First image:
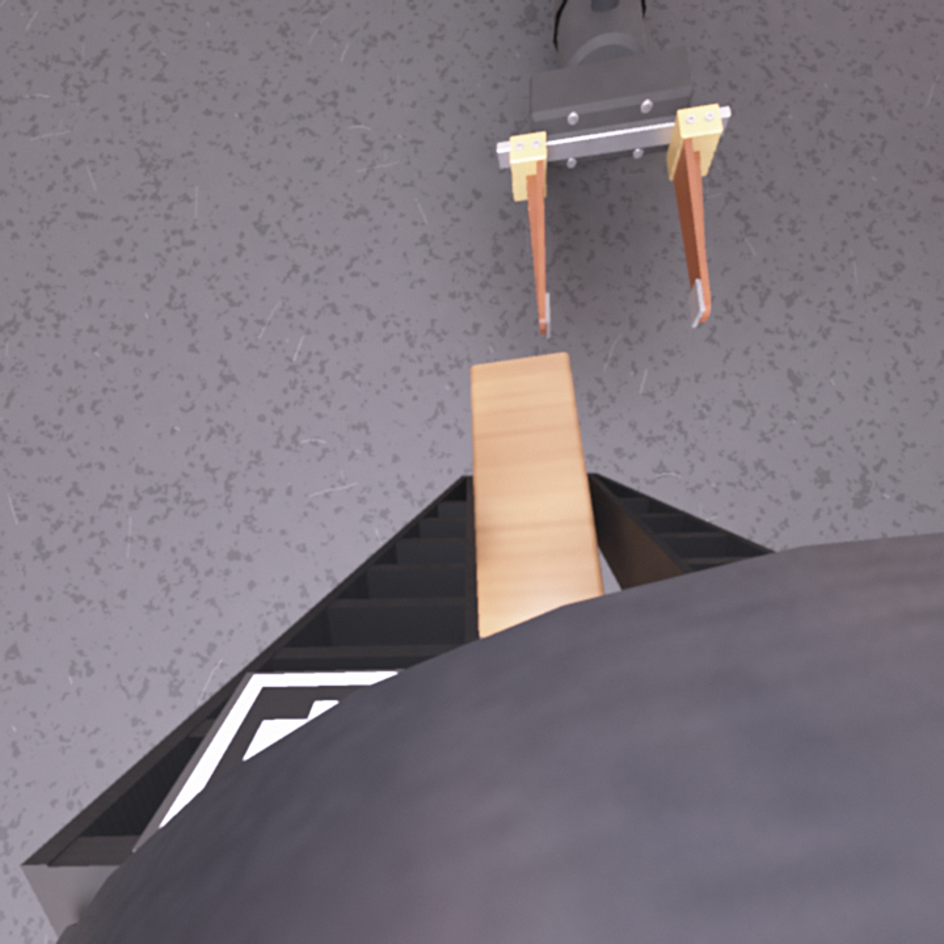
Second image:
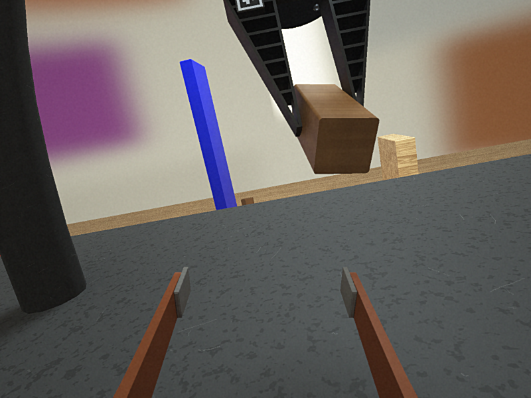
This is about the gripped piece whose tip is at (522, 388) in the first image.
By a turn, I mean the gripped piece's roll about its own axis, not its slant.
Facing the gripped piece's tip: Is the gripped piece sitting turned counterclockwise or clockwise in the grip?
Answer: clockwise
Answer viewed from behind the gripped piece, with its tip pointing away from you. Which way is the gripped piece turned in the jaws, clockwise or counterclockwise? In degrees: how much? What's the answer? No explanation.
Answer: counterclockwise, 11 degrees
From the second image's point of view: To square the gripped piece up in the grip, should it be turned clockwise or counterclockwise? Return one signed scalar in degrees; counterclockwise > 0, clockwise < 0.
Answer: 11
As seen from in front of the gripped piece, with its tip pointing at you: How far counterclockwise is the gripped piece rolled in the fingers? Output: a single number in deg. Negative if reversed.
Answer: -11
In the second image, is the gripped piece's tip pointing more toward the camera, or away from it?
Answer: toward
